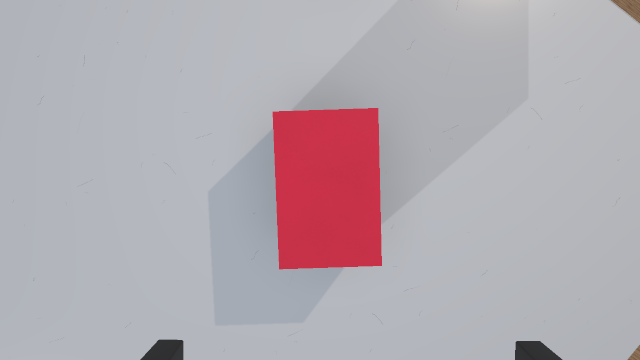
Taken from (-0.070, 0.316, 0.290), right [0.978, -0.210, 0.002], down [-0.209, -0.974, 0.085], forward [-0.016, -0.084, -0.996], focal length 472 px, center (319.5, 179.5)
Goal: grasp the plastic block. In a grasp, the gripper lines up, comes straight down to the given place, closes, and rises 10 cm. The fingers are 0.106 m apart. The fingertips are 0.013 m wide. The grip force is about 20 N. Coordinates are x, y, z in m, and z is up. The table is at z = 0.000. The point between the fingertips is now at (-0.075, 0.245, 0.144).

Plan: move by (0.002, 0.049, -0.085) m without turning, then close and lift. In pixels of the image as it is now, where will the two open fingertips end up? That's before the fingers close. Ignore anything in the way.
(214, 184) and (430, 185)

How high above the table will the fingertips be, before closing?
0.059 m

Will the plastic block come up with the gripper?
Yes

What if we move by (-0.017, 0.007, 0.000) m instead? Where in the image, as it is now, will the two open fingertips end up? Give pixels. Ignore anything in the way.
(126, 348) and (458, 349)
